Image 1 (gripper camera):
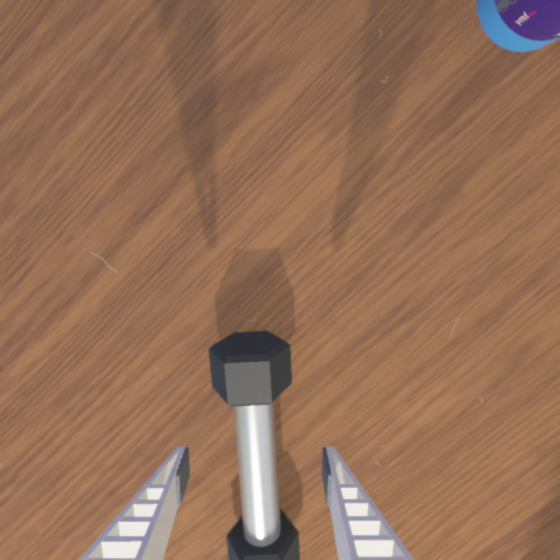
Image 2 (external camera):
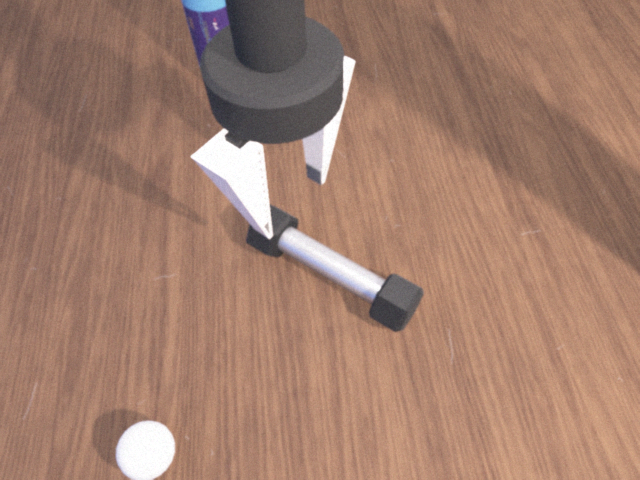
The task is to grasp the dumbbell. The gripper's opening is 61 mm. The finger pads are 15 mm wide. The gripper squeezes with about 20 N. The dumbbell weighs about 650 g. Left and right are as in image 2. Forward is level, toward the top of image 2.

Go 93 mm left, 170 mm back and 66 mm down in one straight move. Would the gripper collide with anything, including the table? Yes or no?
Yes
